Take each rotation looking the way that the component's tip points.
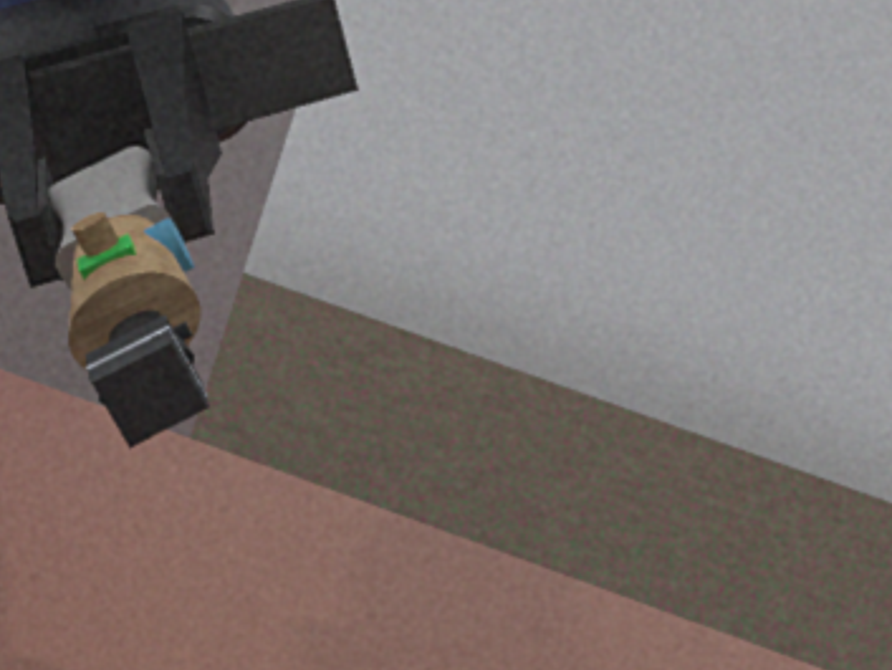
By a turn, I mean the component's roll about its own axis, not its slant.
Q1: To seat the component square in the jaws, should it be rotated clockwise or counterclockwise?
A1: Counterclockwise
